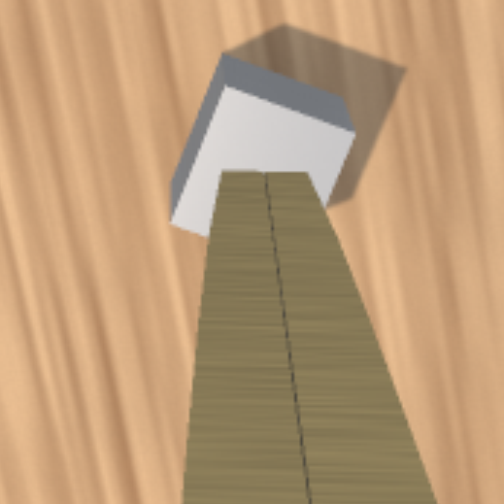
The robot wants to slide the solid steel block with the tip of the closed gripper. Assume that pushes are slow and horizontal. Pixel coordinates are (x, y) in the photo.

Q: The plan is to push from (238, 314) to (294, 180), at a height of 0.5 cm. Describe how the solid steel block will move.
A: It slides, and turns counterclockwise by about 35° (seen from above).
